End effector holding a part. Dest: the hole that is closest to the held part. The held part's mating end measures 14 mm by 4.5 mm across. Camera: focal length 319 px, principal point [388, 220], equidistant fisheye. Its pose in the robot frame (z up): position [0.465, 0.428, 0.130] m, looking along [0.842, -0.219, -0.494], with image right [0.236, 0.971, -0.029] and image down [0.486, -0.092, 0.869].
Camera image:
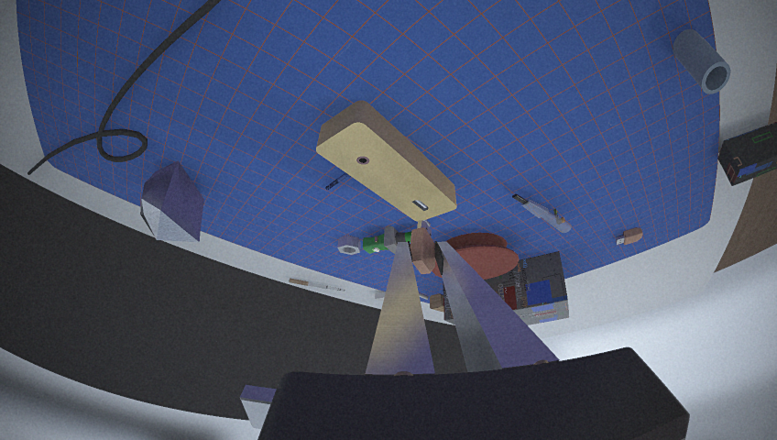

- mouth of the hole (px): [421, 205]
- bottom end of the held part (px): [425, 226]
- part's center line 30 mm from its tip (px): [421, 266]
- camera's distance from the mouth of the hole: 21.2 cm
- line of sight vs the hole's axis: 58 degrees
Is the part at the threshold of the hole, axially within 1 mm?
no
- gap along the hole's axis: 16.6 mm
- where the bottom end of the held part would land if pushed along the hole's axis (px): [424, 204]
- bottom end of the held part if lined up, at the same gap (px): [421, 227]
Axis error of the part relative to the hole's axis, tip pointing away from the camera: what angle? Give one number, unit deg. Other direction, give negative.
12
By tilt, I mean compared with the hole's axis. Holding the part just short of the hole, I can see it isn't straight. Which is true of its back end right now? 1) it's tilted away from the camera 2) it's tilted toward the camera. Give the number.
2
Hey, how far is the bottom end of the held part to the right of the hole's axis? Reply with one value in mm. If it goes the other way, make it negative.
2.5
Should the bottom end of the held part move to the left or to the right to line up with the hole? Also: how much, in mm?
left, 2.5 mm
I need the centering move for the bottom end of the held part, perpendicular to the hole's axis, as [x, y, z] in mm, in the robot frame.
[0.1, -2.5, 0.0]
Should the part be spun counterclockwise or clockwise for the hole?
Counterclockwise
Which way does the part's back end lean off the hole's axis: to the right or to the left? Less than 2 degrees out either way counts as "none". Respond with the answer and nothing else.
left
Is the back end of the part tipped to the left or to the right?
left
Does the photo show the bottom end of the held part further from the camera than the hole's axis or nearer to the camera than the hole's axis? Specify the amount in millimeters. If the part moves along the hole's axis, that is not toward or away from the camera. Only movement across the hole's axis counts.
nearer, 0.4 mm
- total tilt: 13 degrees
